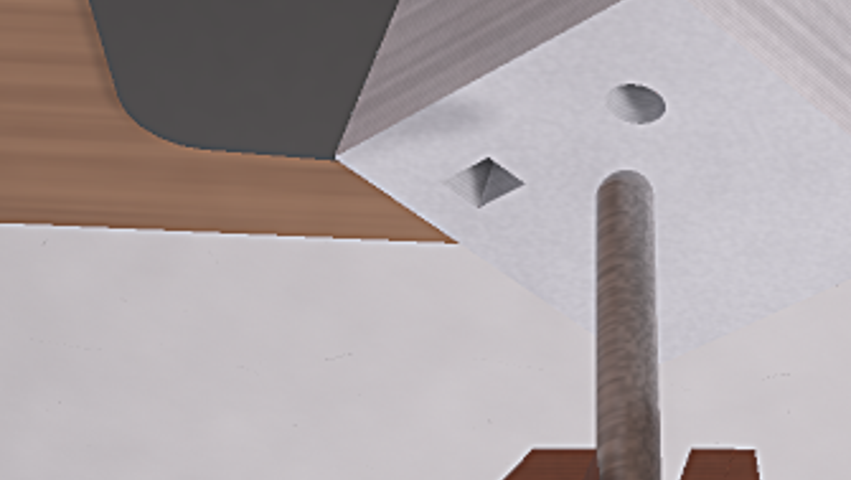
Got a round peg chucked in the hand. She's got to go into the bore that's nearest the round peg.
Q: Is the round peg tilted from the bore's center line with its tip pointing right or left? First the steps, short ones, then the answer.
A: Tip at [624, 176]
20 mm back along its center line: [627, 390]
If it were straight, that would be at [566, 388]
The difference has a component of 59.2 px right
At about 13.64 px/mm, that's 59.2 / 13.64 = 4.3 mm
Its rear end leans asin(4.3 / 20) = 12° that way, so its tip points left
Final answer: left
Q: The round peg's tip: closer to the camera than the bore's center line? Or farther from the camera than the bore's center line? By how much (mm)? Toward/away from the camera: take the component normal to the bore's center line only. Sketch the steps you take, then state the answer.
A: Tip at [624, 176], bore at [635, 104]
Gap along the axis ≈ 9.5 mm
Pushed straight in, it lands at [648, 88]
Its miss has a component of 18.1 px closer to the camera
Scale that way ≈ 7.56 px/mm
Offset = 18.1 / 7.56 = 2.4 mm
Final answer: closer, 2.4 mm
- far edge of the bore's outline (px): [630, 122]
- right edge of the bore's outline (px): [665, 110]
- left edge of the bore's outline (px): [605, 97]
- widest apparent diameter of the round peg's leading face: 27 px
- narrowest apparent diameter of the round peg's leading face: 16 px
